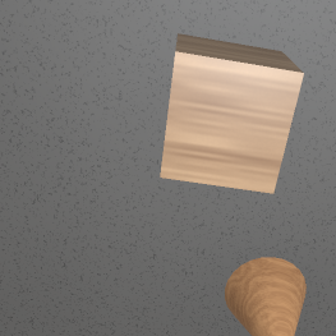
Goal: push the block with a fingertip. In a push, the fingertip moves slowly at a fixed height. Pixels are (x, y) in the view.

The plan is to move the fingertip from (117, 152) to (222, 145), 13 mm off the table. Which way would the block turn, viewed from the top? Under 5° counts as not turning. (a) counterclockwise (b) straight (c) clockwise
a
